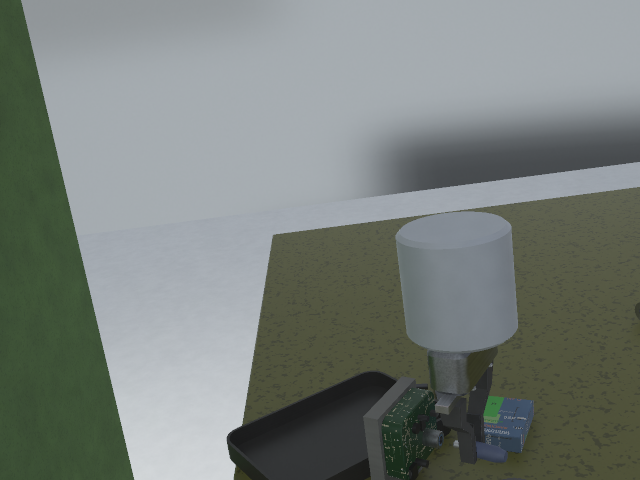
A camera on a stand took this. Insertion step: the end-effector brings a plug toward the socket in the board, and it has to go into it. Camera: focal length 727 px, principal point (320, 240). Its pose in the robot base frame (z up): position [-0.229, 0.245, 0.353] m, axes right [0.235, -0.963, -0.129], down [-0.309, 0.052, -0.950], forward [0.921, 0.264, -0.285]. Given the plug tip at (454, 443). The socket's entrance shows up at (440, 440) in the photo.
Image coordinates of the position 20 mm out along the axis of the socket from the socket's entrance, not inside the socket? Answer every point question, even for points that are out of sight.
(466, 445)

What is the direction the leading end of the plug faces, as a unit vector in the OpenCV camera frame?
[-0.82, -0.08, 0.57]

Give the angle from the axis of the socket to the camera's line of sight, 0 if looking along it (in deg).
68°

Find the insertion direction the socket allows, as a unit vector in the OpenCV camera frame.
[-0.84, -0.05, 0.54]

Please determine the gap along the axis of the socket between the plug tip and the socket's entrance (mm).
11 mm

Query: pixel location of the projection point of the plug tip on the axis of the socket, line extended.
(454, 442)

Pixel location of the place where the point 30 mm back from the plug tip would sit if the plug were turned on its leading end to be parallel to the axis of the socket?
(494, 452)

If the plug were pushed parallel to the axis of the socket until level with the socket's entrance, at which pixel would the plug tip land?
(440, 440)

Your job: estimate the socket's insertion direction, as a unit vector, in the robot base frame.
[0.32, 0.95, 0.00]

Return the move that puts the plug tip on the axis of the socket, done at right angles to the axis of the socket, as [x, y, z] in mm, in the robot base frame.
[0.3, -0.1, 0.5]

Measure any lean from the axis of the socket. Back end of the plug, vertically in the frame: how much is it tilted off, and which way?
2°, down

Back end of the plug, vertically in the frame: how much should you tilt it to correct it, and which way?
2°, up
